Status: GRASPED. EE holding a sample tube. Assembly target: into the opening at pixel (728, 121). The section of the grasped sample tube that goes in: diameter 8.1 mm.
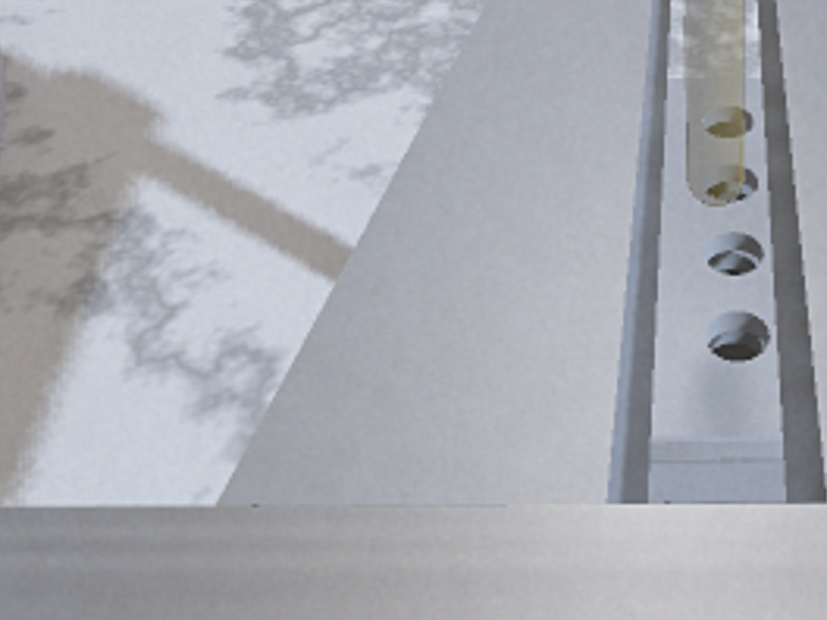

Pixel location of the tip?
(715, 199)

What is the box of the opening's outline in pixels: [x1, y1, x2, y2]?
[702, 105, 753, 137]

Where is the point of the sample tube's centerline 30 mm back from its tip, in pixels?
(714, 17)

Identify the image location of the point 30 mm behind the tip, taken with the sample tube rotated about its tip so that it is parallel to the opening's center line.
(714, 17)

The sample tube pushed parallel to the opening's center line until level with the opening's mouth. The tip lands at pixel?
(715, 287)

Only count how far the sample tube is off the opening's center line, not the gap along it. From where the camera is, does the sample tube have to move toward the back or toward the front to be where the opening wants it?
back

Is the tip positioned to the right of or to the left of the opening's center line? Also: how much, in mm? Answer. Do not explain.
Left, 2 mm

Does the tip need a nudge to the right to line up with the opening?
Yes

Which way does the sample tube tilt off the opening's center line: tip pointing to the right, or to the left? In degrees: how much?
0°
